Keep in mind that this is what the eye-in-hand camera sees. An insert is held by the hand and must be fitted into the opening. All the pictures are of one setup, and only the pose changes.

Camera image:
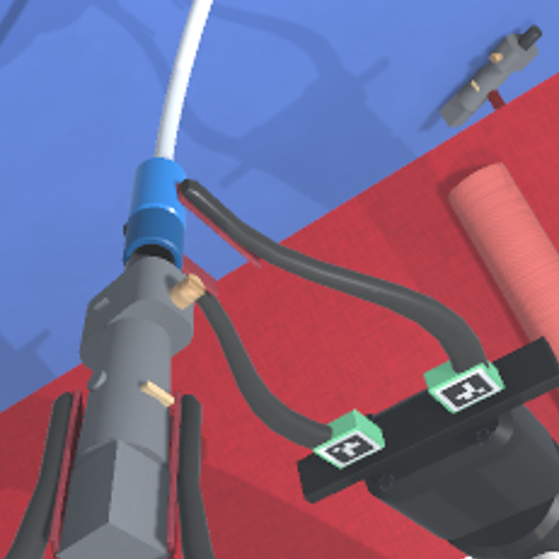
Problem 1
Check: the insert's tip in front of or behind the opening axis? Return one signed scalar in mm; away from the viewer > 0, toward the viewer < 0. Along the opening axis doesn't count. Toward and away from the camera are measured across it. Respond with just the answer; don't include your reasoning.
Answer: -0.3

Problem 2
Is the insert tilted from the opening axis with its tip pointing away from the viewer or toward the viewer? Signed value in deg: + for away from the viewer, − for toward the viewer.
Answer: 0

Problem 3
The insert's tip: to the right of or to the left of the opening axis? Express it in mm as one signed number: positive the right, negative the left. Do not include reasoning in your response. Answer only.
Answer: -1.6
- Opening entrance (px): (152, 262)
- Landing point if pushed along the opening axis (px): (144, 260)

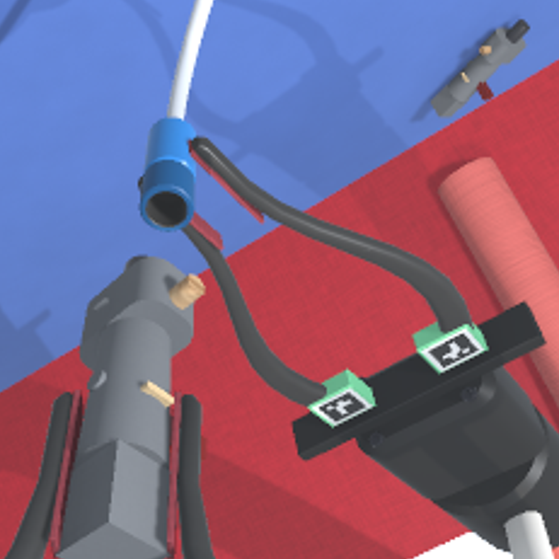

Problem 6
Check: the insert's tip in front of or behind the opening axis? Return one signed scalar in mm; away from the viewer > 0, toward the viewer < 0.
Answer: -1.3

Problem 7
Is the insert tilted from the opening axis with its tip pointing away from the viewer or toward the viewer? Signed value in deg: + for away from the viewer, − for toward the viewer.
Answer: 0

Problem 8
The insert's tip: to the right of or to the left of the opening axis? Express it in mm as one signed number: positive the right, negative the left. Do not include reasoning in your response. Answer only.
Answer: -3.6
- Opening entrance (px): (166, 209)
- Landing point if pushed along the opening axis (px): (150, 202)

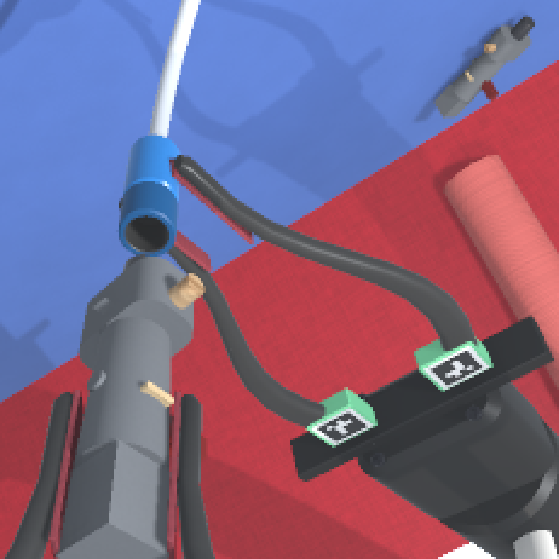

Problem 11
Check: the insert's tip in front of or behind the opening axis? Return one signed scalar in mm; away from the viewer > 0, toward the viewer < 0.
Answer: 0.0

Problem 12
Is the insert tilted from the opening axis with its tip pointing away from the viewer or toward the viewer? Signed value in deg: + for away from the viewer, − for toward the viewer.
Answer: 0

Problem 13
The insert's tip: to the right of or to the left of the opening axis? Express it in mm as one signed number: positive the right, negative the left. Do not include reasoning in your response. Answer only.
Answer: 0.0
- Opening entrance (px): (146, 234)
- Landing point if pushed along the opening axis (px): (146, 234)

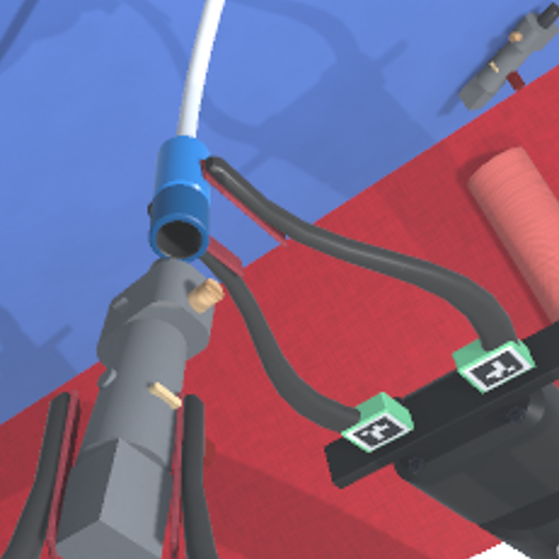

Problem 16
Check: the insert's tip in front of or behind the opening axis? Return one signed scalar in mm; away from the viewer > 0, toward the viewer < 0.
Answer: +4.2

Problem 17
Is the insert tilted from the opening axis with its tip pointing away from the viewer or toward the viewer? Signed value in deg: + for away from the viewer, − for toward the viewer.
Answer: 0

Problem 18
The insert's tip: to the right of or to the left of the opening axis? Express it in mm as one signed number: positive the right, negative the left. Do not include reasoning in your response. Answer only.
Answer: -1.6
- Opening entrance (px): (178, 240)
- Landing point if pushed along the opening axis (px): (169, 257)

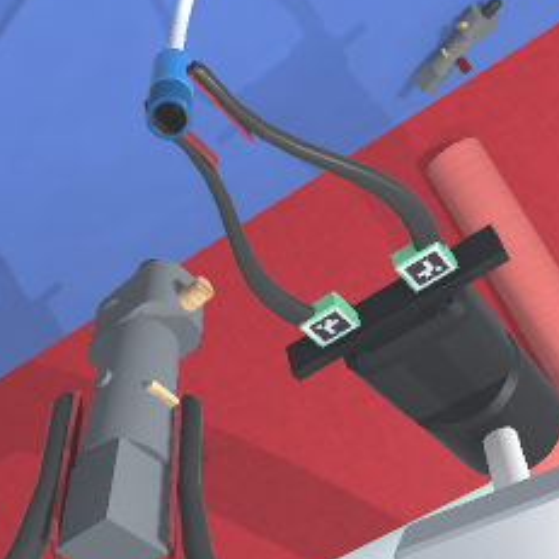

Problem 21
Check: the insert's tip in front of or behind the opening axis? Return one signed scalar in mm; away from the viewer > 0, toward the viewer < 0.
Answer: -1.7

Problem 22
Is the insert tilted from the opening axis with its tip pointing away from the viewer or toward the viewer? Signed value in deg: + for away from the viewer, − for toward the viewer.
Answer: 0

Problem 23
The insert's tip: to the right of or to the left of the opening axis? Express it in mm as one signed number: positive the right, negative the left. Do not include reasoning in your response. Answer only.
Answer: -0.4
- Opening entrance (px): (169, 119)
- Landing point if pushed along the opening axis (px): (168, 112)
